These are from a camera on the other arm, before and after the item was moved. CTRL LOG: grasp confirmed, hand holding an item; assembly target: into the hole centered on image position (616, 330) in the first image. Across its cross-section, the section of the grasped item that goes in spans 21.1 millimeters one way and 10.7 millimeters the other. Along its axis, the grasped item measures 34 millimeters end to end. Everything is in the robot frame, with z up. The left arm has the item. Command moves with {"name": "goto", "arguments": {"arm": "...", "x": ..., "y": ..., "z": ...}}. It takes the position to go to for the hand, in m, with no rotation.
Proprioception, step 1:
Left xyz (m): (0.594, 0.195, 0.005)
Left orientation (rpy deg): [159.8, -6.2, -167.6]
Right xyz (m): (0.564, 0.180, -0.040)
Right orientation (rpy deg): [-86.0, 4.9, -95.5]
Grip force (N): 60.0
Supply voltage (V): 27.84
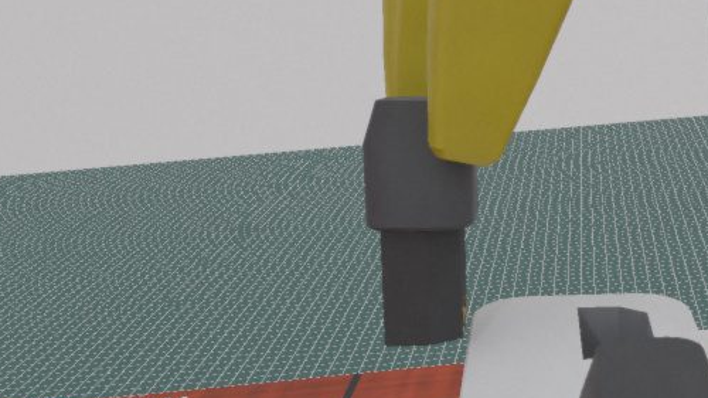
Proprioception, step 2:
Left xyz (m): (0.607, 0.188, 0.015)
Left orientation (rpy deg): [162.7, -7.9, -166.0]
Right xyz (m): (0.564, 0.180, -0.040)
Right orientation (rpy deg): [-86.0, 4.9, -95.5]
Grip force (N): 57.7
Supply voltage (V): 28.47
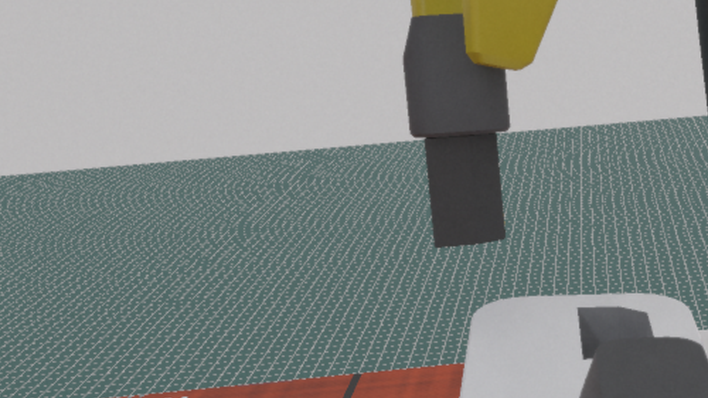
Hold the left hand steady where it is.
{"name": "goto", "arguments": {"arm": "left", "x": 0.607, "y": 0.188, "z": 0.015}}
